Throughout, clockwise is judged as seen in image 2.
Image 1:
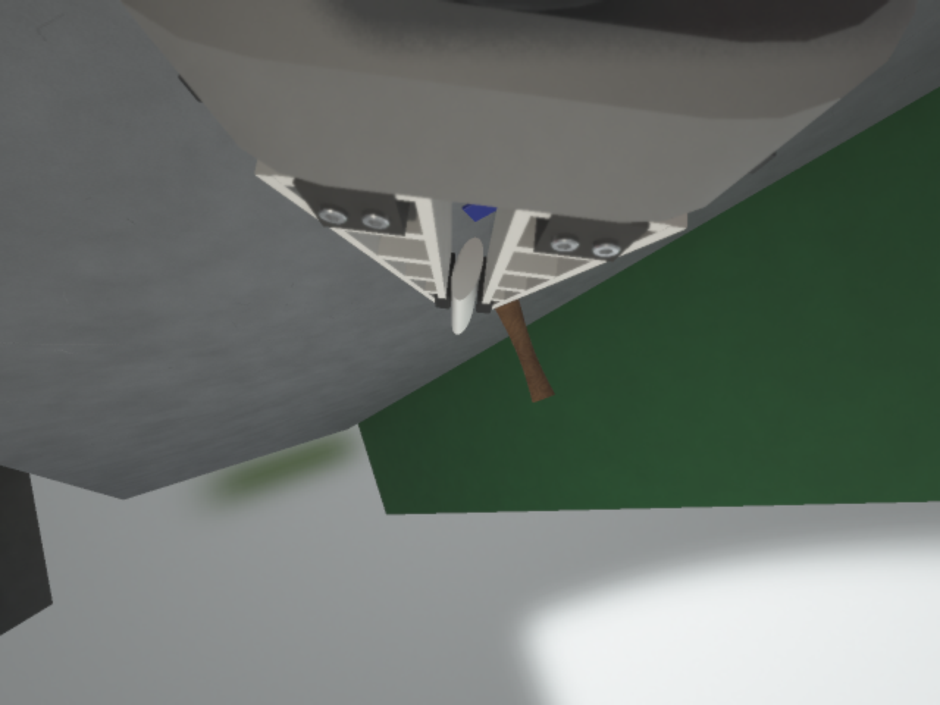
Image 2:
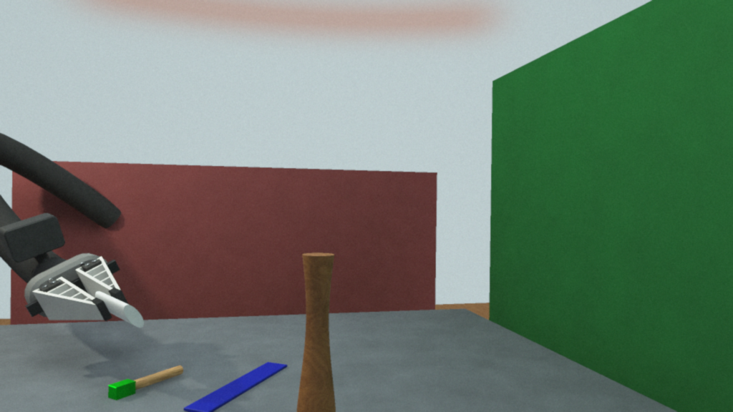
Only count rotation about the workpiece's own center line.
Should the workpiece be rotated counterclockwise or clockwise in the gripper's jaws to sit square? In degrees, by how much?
10° clockwise
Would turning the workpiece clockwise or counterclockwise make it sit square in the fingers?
Clockwise
